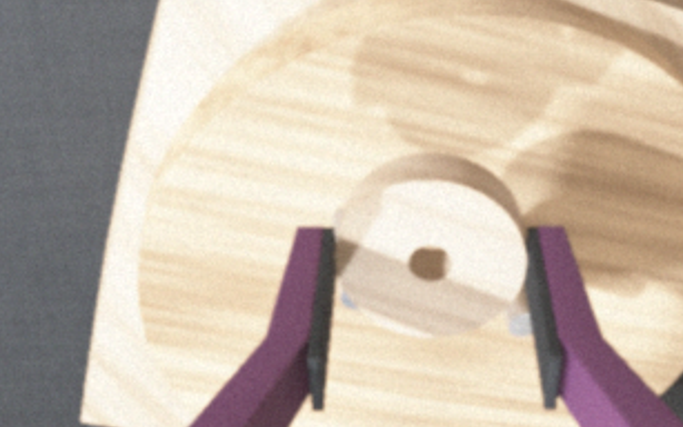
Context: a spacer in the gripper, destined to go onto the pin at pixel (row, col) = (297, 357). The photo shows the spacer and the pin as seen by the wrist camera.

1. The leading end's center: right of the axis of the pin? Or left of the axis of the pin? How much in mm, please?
15.2 mm right
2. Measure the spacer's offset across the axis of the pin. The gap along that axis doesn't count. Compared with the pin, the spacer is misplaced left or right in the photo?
Right
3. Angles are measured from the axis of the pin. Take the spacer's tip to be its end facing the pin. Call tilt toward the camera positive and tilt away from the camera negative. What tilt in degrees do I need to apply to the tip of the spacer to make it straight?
+6°
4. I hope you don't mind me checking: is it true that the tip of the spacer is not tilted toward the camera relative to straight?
Yes
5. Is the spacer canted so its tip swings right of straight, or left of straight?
Right
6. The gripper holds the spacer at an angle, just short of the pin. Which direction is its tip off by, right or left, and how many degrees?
Right, 10 degrees
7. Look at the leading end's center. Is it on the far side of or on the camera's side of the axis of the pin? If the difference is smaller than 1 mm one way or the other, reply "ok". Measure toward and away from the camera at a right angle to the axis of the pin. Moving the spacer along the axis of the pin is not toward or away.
Camera's side
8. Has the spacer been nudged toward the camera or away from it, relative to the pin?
Toward it
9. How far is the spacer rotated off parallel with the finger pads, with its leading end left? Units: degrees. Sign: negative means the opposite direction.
-3
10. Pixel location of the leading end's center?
(432, 231)
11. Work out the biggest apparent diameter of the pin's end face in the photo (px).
34
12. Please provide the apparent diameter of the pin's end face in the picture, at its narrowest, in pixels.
25
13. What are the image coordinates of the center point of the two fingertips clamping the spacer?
(430, 251)
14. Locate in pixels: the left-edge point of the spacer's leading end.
(342, 239)
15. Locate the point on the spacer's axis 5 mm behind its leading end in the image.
(431, 247)
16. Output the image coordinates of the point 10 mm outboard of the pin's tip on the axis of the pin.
(362, 334)
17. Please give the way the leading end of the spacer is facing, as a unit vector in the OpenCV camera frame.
[0.06, -0.54, 0.84]
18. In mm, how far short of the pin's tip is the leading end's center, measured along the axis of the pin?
4.3 mm
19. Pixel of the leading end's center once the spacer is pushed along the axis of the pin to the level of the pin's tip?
(428, 216)
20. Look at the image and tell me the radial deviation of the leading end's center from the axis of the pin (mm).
21.8
